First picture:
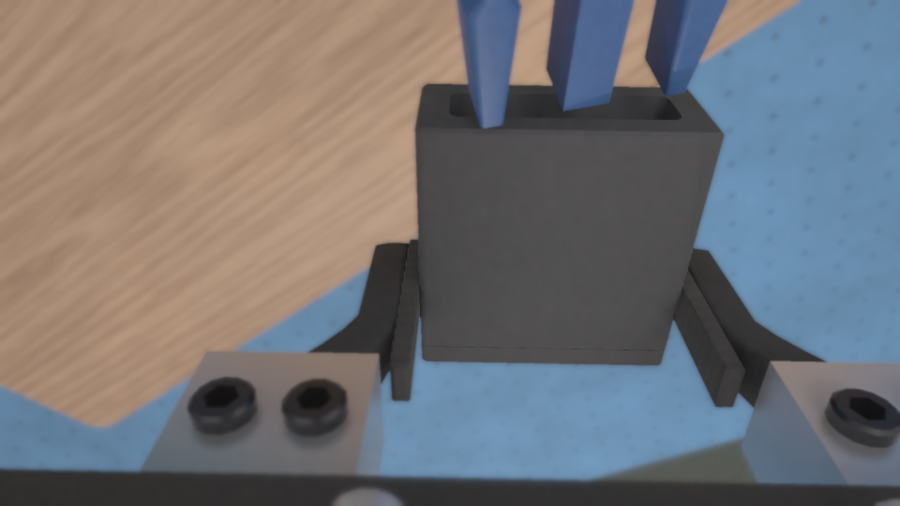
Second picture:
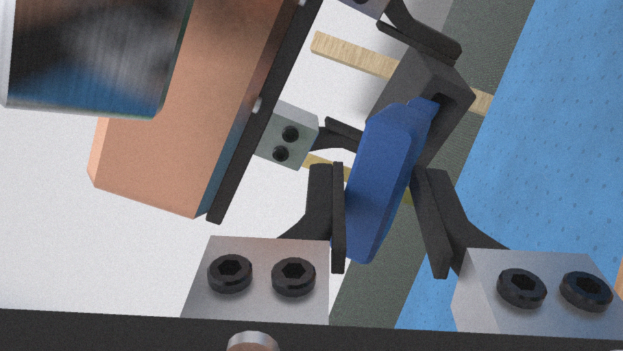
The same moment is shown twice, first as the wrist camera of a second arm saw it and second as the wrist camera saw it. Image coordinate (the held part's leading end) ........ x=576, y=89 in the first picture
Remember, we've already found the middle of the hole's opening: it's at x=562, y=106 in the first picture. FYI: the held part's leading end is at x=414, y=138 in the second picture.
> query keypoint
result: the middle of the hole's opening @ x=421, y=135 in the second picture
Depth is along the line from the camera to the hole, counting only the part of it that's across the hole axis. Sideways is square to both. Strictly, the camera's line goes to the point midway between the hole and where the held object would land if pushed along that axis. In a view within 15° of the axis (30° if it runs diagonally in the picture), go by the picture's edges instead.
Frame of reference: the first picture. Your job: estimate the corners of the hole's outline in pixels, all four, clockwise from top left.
x=450, y=92, x=667, y=96, x=684, y=120, x=448, y=116

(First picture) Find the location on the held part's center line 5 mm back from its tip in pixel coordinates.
x=582, y=52

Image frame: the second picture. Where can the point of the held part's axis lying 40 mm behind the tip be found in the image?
x=377, y=185

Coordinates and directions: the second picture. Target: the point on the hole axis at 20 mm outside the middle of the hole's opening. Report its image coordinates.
x=436, y=172

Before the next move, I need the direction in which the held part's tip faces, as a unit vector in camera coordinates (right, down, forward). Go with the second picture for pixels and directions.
[0.38, -0.30, 0.88]

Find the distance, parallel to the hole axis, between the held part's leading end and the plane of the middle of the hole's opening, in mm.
2.9 mm

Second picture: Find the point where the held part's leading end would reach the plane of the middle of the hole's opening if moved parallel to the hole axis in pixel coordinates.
x=412, y=134

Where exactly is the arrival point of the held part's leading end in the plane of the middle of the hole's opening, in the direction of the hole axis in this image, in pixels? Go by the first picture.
x=572, y=114

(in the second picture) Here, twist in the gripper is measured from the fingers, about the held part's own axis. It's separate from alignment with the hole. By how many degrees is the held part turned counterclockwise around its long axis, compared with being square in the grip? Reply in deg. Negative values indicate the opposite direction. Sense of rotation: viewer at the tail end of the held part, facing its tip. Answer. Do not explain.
-13.3

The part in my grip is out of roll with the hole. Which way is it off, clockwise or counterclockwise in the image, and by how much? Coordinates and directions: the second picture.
Counterclockwise, by 12.5°.

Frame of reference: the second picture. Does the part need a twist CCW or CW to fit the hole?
It needs a 12.5° twist CW.

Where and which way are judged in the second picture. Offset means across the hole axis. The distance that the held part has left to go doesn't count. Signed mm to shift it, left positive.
-2.3 mm

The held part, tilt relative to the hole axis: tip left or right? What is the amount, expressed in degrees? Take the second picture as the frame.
Right, 13.3 deg

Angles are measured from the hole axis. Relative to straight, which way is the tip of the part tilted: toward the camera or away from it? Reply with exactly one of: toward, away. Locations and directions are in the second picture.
away

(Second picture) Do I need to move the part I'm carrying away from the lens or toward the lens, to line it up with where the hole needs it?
I need to move it away from the lens.

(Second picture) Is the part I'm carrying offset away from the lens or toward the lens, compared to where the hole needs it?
It's offset toward the lens.

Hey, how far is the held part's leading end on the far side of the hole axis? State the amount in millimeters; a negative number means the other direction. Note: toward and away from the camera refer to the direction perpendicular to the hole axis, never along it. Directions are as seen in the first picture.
-2.3
